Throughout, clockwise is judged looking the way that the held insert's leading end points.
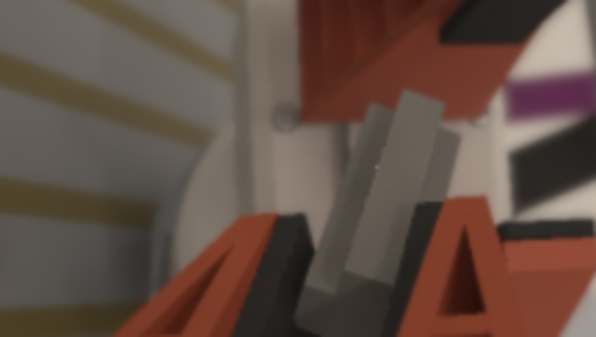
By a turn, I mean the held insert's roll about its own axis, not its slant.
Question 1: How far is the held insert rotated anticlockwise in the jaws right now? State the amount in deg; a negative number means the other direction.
-27.3
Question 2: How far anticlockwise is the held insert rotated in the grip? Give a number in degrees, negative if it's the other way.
-27.3
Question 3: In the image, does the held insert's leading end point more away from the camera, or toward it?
Away
